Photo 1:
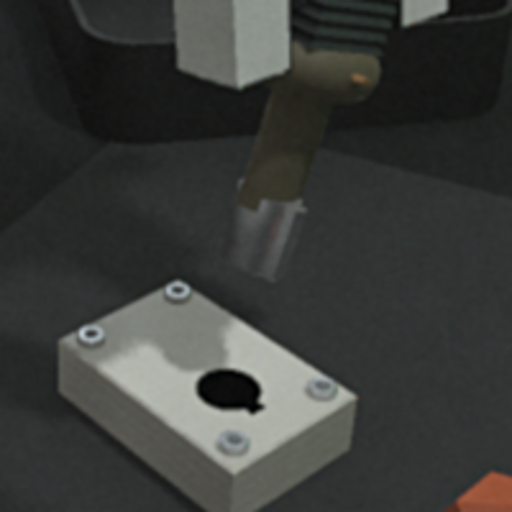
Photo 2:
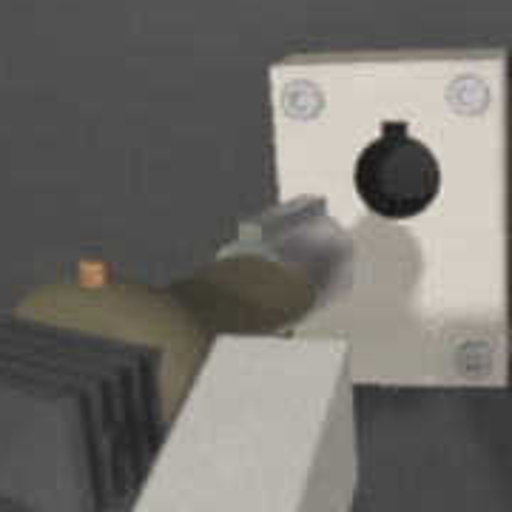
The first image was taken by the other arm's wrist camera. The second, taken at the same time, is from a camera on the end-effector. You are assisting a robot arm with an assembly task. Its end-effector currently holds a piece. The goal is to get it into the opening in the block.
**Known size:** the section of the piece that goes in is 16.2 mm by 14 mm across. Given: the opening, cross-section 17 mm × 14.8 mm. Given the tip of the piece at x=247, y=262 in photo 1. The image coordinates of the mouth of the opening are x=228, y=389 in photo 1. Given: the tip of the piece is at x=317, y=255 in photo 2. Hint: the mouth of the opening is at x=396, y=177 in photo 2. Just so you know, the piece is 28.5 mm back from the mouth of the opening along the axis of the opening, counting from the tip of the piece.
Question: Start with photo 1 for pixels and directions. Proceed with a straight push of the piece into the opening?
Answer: No. Swing the piece's tail end 13° to the left and 14° nearer to the camera, pivoting on its tip. Turn it 3° anticlockwise, as seen from its tail end. Shift the piece 2 mm to the left and 9 mm nearer to the camera. Then push it straight in.
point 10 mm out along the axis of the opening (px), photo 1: x=231, y=353
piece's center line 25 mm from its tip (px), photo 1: x=283, y=155
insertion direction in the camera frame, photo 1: [0.00, 0.85, 0.53]
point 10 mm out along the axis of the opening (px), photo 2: x=387, y=192
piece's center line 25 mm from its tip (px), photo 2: x=215, y=312
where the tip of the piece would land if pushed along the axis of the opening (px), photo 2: x=352, y=203
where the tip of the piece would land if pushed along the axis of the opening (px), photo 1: x=238, y=365

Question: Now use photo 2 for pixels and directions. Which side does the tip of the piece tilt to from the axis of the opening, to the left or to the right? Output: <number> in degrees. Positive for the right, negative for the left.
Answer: 19

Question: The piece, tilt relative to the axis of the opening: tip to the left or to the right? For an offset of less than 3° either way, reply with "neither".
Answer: right
